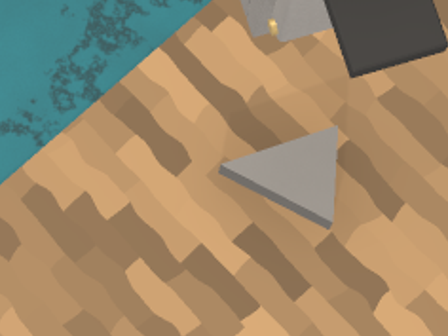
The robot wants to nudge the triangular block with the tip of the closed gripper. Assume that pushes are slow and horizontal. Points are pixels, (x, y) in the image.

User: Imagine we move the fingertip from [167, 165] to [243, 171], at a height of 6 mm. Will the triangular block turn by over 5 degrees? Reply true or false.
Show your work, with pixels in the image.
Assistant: In the image, it goes mostly right.
The center of mass is at [295, 174].
The push's line passes through the center of mass.
Pushing right, through the center of mass, slides it with almost no turn.
Answer: false
